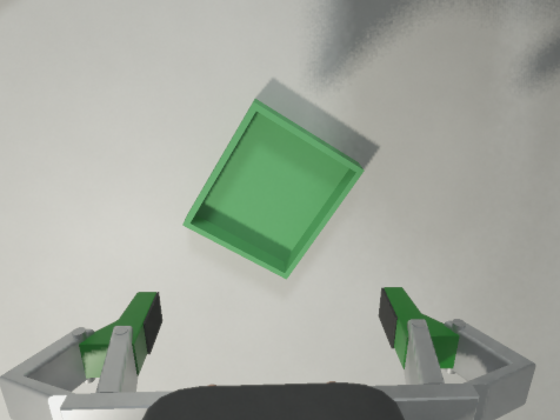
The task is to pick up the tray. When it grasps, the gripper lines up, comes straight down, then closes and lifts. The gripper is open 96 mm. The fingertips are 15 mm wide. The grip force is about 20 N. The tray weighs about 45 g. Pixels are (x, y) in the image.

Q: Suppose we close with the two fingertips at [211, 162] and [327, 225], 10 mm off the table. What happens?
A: It's held firmly, and lifts cleanly.
